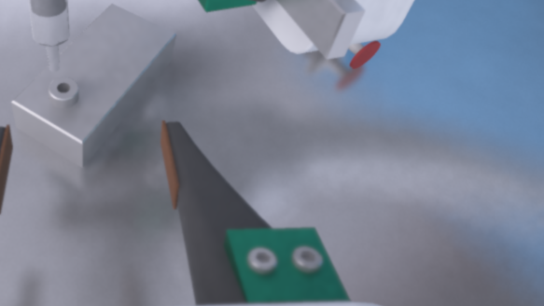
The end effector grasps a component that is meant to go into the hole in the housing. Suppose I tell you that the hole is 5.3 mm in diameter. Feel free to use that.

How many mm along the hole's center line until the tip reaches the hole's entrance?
9.3 mm
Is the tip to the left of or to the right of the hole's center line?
Left
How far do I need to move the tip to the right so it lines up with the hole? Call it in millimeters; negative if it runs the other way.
+3.1
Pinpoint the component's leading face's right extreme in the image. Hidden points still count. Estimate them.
(59, 67)
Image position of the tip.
(54, 68)
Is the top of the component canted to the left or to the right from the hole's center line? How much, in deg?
Left, 1 degree
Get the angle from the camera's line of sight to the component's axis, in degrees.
49 degrees
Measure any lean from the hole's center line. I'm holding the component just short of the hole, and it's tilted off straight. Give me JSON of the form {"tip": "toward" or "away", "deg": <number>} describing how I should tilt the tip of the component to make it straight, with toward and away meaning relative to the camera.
{"tip": "away", "deg": 6}
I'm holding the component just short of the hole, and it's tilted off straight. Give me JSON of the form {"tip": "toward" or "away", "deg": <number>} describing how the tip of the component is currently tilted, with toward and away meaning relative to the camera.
{"tip": "toward", "deg": 6}
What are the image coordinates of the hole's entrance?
(63, 87)
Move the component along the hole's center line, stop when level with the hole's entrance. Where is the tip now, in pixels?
(55, 84)
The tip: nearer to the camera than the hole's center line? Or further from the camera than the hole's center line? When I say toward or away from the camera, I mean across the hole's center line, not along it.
Further
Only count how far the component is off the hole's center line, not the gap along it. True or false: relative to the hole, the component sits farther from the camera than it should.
True
